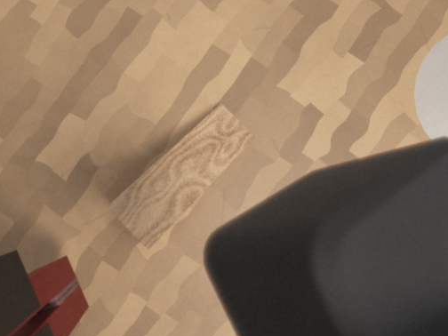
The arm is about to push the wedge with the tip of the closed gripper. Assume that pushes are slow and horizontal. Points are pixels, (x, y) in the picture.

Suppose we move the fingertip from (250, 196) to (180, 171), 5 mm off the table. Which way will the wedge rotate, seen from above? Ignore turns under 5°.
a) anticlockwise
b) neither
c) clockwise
a
